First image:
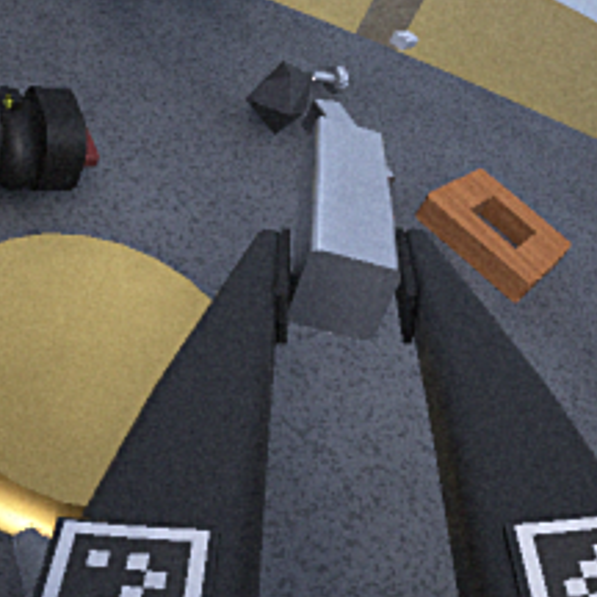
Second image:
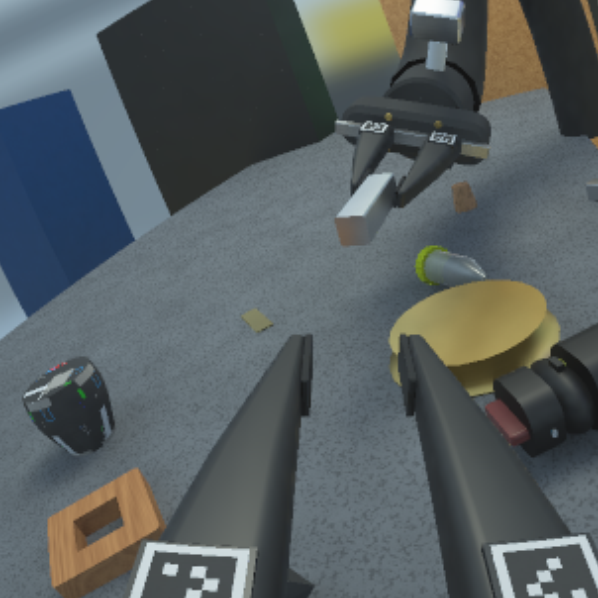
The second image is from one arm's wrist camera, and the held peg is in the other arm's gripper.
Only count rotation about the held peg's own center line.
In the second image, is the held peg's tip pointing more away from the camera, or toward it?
toward
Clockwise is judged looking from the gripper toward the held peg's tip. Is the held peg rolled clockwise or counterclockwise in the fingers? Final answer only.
clockwise
